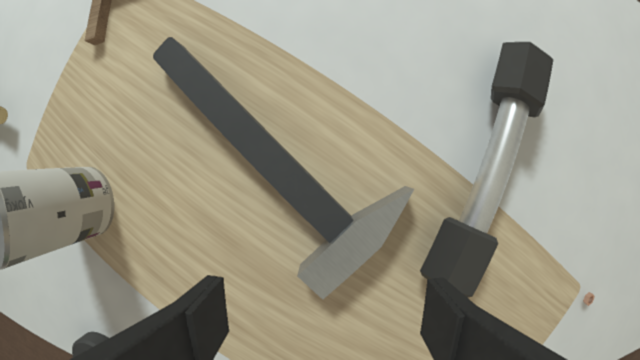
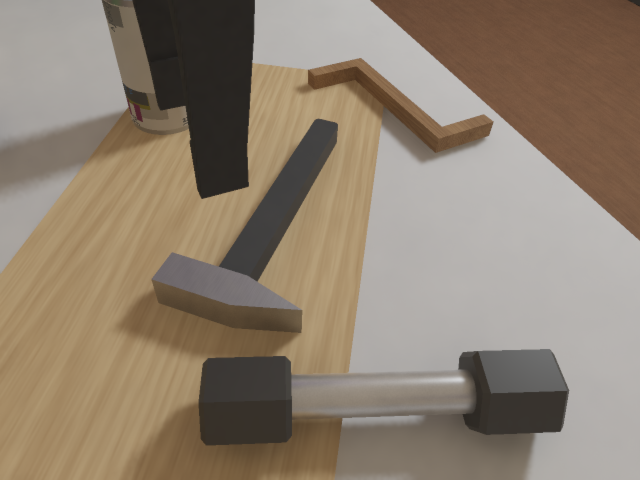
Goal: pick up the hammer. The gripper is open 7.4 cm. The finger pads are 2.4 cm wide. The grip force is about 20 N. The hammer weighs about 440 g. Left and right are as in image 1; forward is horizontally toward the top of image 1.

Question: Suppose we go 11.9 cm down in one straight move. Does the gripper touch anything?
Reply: Yes
